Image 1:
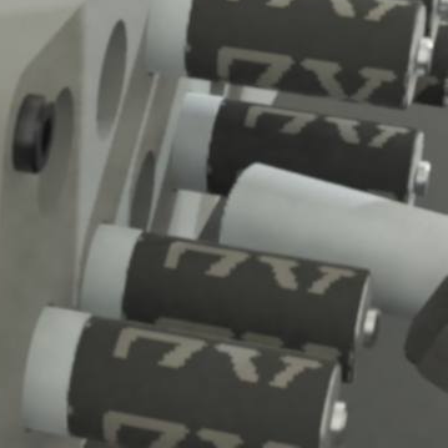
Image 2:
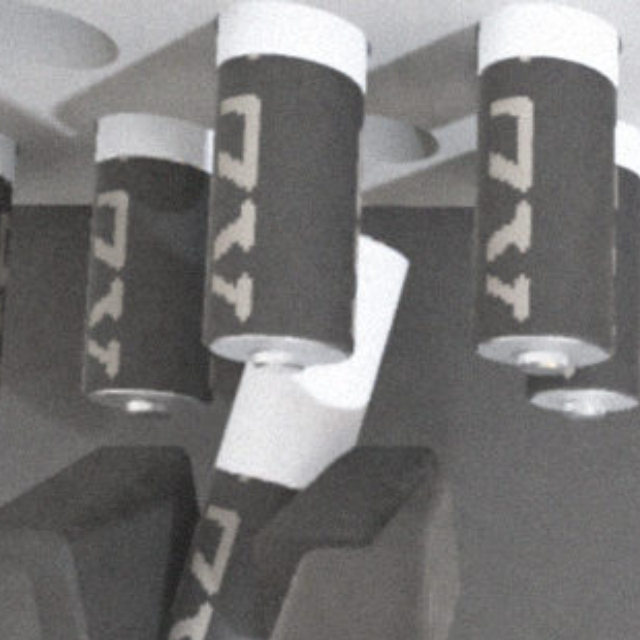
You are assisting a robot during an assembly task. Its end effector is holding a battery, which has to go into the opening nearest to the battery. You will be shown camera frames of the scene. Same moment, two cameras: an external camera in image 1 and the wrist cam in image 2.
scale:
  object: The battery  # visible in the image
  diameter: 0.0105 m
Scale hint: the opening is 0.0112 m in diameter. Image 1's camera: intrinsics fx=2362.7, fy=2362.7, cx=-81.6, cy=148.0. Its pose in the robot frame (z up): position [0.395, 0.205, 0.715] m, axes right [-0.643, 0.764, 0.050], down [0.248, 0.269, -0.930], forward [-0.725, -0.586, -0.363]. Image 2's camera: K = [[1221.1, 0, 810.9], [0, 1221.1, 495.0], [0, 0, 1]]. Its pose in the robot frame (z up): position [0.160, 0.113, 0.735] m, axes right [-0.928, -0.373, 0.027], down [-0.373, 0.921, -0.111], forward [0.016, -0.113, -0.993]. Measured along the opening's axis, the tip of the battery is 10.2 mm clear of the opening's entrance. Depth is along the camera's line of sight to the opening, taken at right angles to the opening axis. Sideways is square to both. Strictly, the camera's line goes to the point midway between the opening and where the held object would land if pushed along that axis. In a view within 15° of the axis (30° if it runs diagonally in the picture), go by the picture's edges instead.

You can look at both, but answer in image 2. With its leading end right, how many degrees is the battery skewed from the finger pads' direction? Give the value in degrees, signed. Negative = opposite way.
15
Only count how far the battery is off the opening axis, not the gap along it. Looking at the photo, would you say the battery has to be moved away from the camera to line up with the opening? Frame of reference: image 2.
Yes
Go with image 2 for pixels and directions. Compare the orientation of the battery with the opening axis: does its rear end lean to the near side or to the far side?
Far side
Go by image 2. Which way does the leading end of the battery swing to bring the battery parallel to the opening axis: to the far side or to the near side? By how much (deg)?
6° to the far side
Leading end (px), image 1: (240, 214)
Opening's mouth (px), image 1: (142, 205)
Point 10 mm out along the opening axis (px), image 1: (240, 221)
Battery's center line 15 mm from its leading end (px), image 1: (384, 255)
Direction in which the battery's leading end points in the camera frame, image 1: [-0.84, -0.25, 0.48]
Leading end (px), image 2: (350, 241)
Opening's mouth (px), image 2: (376, 140)
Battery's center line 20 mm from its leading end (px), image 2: (287, 452)
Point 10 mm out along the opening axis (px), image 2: (373, 244)
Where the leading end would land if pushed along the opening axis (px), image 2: (354, 134)
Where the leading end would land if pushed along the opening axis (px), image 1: (139, 198)
